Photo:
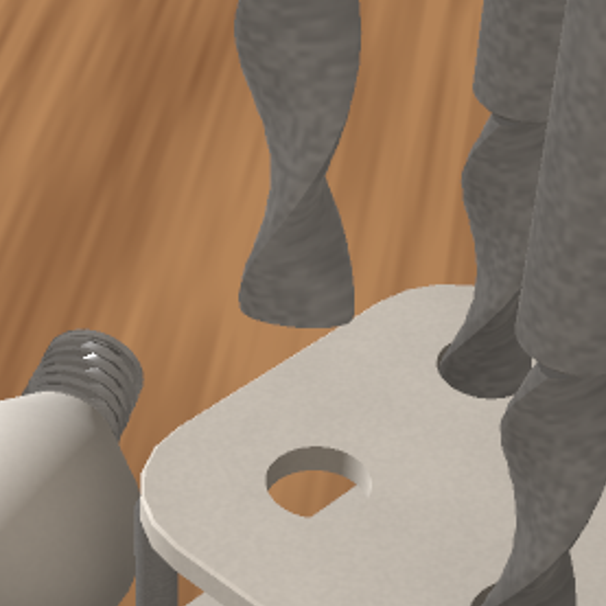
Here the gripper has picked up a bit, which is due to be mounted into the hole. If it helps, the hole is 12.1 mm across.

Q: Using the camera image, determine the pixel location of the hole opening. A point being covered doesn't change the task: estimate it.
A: [318, 482]

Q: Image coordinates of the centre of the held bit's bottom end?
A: [296, 313]

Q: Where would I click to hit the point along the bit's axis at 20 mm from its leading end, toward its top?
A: [297, 139]

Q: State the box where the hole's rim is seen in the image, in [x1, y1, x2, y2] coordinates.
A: [265, 446, 371, 518]

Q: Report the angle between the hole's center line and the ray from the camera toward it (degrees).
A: 47

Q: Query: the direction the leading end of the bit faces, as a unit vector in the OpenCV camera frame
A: [-0.07, 0.79, 0.61]

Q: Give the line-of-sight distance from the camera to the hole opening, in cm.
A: 22.3 cm

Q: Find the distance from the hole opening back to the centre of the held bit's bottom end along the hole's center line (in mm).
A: 27.5

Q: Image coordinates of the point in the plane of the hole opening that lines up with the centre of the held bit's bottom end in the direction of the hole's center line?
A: [284, 507]

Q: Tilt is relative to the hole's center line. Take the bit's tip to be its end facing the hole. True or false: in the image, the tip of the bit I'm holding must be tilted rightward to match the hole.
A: False

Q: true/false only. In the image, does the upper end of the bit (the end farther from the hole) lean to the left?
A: true

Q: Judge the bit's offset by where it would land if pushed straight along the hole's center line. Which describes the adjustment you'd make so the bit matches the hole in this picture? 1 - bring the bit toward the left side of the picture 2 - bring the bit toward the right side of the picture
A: 2

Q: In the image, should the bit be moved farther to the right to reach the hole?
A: Yes

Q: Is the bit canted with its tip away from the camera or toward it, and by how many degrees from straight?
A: Tip toward the camera, 4°

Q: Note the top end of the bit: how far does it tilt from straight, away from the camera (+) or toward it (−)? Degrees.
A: 4°

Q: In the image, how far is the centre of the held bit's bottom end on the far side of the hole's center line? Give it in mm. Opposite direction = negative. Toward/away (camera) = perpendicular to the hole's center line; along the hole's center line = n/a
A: -4.5
